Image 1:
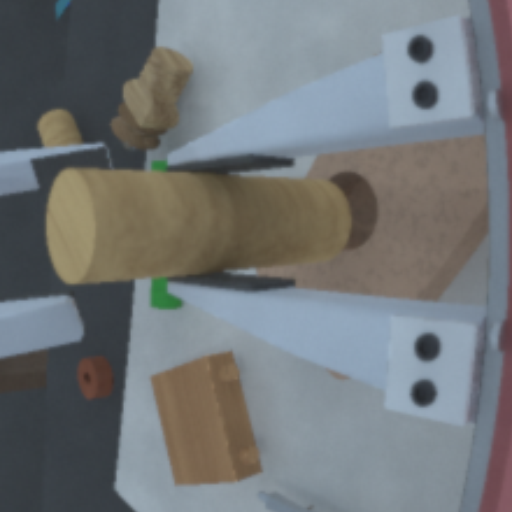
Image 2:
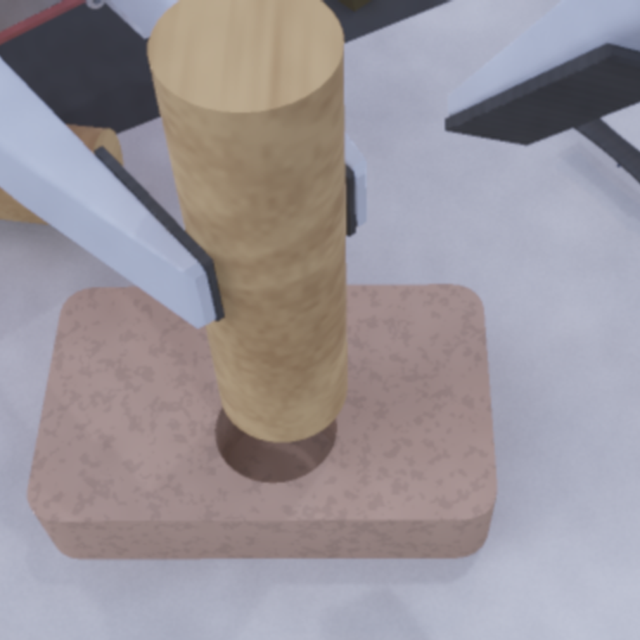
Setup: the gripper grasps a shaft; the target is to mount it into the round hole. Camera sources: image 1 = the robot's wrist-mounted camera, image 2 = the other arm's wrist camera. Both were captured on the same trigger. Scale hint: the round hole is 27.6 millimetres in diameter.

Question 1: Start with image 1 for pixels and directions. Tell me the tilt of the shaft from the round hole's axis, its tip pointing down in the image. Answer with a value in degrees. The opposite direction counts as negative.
-1

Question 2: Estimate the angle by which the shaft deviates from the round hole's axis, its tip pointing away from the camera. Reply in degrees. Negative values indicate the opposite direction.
-1

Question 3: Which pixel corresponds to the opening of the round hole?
(345, 210)

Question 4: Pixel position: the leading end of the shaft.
(318, 220)

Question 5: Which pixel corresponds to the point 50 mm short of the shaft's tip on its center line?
(200, 223)

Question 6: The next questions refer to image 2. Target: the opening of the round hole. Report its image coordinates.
(276, 428)

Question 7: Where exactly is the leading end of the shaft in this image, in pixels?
(283, 386)

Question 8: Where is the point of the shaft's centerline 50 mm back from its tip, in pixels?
(266, 230)

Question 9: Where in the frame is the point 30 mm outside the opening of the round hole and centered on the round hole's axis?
(263, 353)

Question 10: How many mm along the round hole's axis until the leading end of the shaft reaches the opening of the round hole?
14.9 mm

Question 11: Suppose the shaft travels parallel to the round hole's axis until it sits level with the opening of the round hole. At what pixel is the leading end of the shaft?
(288, 421)

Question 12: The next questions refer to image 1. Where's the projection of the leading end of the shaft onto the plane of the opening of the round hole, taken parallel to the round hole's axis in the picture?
(344, 220)

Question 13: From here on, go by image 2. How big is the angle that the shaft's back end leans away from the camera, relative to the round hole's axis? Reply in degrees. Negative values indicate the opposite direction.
0
